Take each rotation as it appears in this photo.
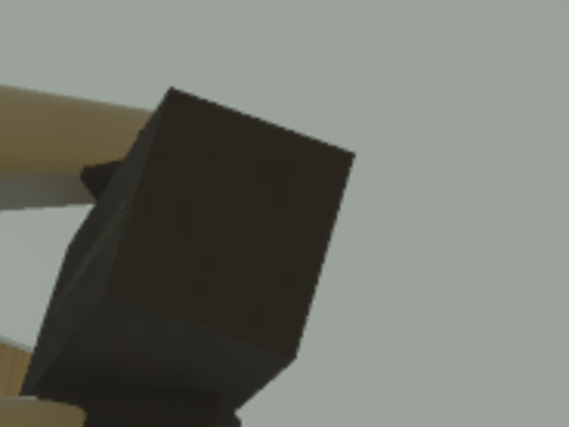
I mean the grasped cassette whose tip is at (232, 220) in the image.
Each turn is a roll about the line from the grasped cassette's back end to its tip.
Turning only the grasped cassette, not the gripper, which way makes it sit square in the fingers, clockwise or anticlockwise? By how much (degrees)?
6.6° anticlockwise

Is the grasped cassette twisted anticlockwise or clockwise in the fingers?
Clockwise
